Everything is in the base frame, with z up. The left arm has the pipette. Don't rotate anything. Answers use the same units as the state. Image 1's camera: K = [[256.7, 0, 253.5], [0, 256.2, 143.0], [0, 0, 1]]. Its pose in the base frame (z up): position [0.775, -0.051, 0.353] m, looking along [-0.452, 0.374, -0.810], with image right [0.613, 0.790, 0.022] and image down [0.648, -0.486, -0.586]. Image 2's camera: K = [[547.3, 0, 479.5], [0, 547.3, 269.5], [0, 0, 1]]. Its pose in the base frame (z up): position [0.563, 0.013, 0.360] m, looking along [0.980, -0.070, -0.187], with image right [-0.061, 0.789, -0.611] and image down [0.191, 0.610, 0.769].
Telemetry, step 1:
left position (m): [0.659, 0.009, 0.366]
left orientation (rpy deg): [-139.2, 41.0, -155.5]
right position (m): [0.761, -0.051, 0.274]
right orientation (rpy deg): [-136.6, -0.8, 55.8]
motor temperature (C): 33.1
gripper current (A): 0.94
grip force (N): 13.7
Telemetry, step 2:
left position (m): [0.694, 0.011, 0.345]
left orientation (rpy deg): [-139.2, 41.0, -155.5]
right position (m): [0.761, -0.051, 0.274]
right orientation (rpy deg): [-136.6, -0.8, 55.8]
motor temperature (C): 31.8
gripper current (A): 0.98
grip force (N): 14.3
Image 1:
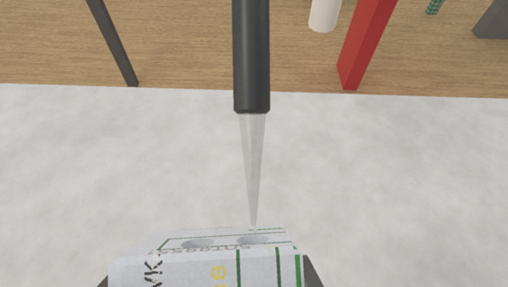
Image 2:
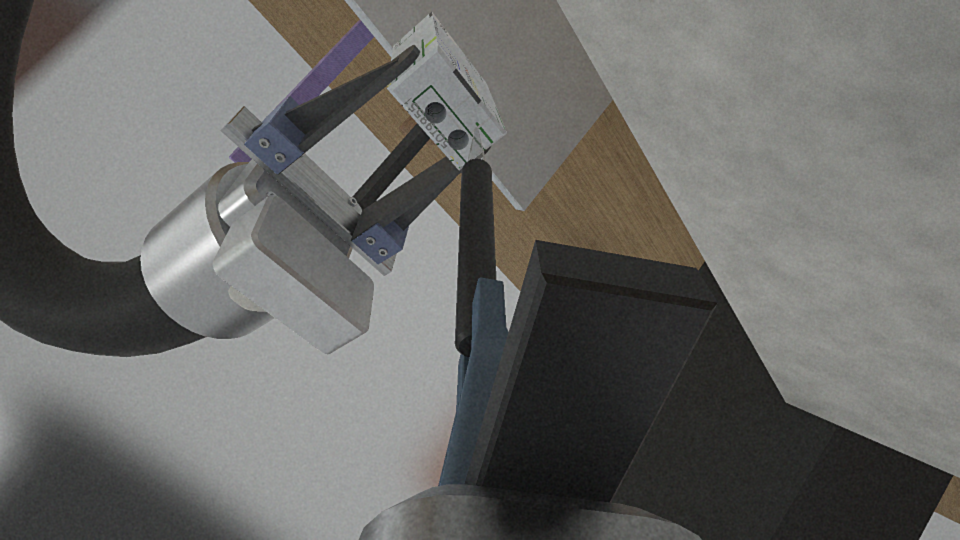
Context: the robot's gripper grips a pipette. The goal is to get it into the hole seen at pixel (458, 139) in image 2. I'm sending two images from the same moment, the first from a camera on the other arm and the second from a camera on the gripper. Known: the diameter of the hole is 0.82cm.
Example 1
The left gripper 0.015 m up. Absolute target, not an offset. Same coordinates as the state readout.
[0.694, 0.011, 0.360]

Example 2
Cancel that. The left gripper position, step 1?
[0.659, 0.009, 0.366]
